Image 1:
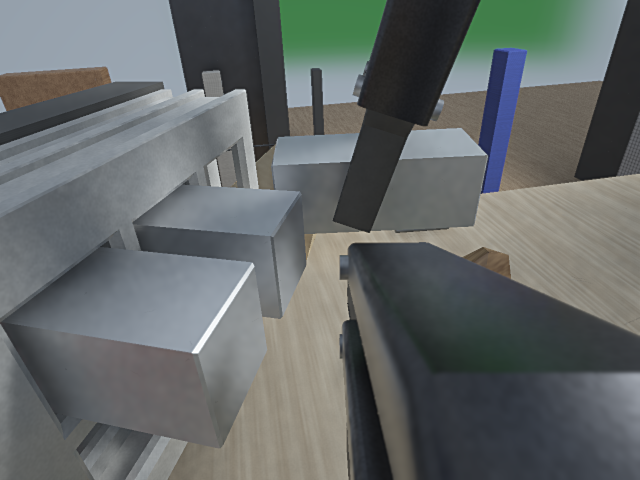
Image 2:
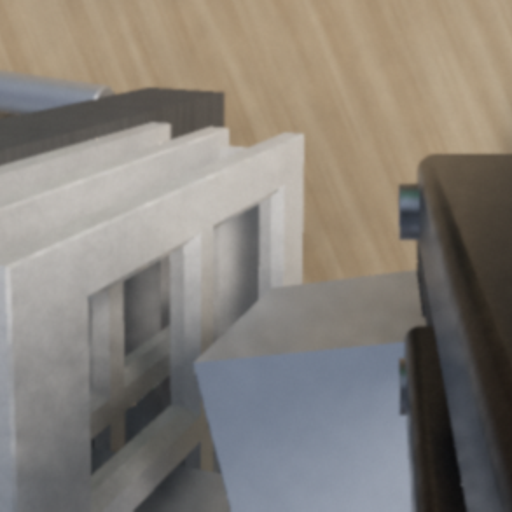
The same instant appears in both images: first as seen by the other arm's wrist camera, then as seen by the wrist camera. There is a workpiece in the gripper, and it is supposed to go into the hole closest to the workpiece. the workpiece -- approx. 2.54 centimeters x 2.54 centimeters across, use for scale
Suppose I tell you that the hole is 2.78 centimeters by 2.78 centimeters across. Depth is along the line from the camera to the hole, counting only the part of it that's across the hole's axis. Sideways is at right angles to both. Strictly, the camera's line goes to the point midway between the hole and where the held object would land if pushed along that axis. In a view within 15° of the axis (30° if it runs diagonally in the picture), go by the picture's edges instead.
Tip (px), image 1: (278, 185)
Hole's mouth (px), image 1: (232, 191)
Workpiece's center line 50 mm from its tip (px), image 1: (422, 178)
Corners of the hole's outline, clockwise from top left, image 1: (207, 169), (241, 143), (251, 209), (222, 243)
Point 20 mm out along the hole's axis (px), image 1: (283, 195)
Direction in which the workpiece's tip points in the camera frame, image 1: [-1.00, 0.05, 0.01]
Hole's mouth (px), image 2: (151, 363)
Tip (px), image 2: (254, 408)
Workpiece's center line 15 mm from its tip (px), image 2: (354, 400)
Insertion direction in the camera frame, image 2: [-0.95, -0.06, 0.30]
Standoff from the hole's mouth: 18.9 mm
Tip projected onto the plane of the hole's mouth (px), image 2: (135, 386)
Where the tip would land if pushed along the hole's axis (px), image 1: (228, 182)
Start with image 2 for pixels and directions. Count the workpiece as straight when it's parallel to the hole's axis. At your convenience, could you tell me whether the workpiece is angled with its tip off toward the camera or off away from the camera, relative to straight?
Away
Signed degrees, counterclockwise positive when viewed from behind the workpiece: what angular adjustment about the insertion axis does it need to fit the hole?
-2.9
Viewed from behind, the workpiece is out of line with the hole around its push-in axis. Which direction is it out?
Counterclockwise
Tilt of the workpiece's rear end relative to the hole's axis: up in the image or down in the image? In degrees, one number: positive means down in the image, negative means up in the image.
-12.2
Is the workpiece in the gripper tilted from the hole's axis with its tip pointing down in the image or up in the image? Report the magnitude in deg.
Down, 12.2°
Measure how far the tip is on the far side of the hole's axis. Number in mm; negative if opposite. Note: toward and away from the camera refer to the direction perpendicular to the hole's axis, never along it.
-3.2
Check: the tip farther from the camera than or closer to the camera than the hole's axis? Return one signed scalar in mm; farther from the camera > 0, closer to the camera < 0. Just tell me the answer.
-3.2
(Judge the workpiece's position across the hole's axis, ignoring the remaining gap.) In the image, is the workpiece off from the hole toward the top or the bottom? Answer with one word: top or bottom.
bottom
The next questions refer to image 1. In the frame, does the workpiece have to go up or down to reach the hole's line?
It has to go down in the frame.
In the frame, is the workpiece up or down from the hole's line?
It's up from the line in the frame.
